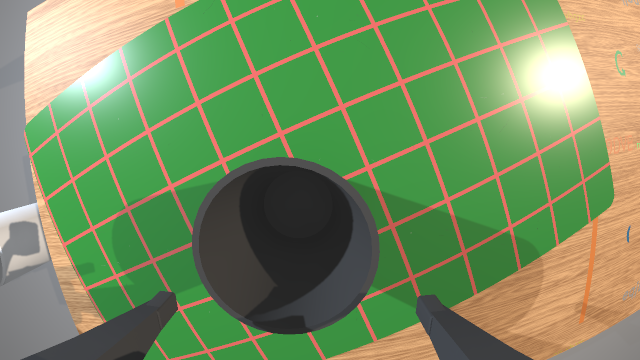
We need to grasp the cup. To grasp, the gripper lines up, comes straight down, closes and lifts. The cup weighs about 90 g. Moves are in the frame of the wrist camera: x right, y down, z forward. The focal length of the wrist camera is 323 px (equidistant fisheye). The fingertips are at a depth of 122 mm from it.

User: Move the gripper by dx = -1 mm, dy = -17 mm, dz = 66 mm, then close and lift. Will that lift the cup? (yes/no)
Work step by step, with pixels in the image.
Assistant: Open fingertips: (217, 236) and (383, 236)
Their height above the table: 67 mm
Way in: clear.
The fingers overlap it by 46 mm from their tips.
Width at the pads: 84 mm
Once gripped, the pads press on it head-on.
Weight: about 90 g
Center of mass: (293, 221), 7 mm horizontally from the middle of where it's gripped
The pads can hold that.
Answer: yes

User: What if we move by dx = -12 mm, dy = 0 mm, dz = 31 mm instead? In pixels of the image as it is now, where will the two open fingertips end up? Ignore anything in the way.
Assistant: (180, 278) and (375, 283)
